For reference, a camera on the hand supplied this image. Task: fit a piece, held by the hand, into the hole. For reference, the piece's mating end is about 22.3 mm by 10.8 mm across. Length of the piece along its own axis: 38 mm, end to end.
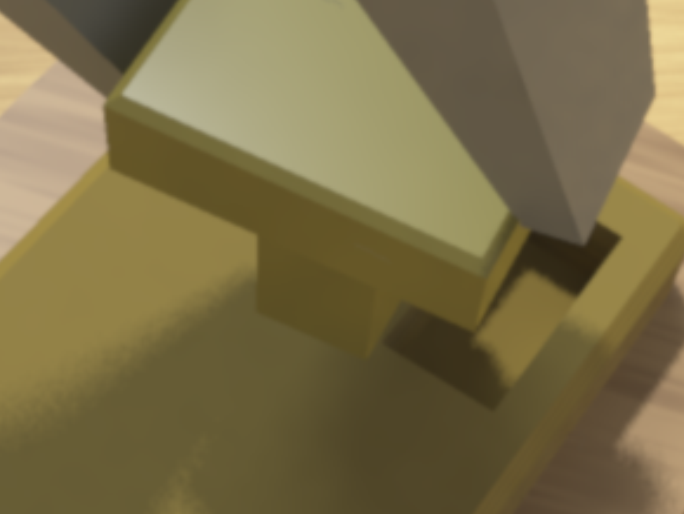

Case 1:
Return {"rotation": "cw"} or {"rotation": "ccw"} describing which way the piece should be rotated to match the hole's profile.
{"rotation": "cw"}
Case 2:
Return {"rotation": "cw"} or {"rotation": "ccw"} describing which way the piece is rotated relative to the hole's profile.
{"rotation": "ccw"}
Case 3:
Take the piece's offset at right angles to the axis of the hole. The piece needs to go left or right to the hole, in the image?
Right
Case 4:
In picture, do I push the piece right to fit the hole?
Yes
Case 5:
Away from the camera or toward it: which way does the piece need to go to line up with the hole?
away
